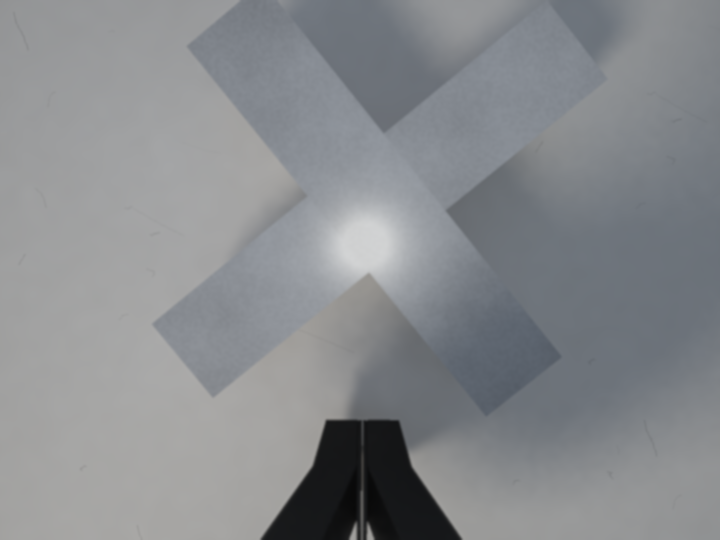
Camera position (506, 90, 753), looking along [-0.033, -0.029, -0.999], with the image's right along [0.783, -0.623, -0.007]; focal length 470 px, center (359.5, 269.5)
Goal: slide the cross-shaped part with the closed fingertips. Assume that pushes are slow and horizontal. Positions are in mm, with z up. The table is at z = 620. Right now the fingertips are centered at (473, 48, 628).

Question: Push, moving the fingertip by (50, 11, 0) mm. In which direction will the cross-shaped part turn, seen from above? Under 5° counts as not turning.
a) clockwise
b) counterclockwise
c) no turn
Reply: b

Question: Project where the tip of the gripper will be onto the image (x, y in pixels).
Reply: (482, 301)

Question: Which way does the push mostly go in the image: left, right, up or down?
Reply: up

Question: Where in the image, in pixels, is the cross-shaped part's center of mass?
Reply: (374, 209)

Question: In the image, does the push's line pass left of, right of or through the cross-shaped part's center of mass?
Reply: Right of it
